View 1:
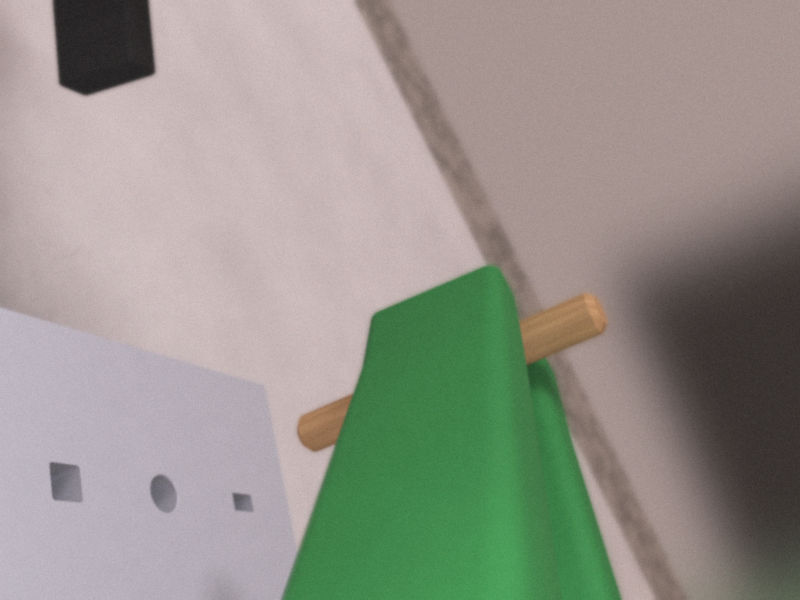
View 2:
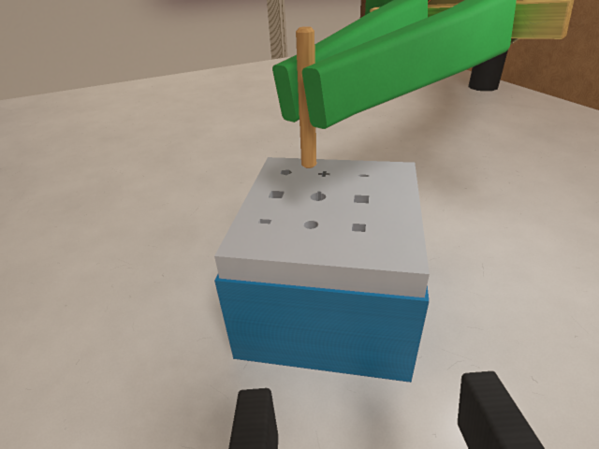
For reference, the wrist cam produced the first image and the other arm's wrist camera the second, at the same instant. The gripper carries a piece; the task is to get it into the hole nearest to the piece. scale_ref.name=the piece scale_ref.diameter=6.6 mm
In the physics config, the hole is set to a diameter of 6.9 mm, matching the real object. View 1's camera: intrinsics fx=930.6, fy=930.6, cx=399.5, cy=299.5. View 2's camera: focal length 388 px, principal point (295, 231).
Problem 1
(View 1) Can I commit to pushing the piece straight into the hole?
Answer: Yes. It's lined up and straight, so push it straight in.
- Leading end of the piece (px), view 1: (304, 435)
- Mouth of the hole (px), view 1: (164, 493)
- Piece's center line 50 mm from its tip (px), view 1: (577, 319)
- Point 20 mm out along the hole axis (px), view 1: (252, 456)
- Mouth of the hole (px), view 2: (310, 224)
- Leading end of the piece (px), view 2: (309, 166)
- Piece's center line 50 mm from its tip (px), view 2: (305, 39)
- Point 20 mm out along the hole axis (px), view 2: (309, 188)
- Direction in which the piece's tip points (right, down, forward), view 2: [0.05, 0.80, 0.60]
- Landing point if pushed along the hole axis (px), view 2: (310, 224)
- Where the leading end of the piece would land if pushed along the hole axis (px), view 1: (164, 493)
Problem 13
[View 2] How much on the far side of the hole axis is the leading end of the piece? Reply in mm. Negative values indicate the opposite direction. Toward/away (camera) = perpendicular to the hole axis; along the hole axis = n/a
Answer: 0
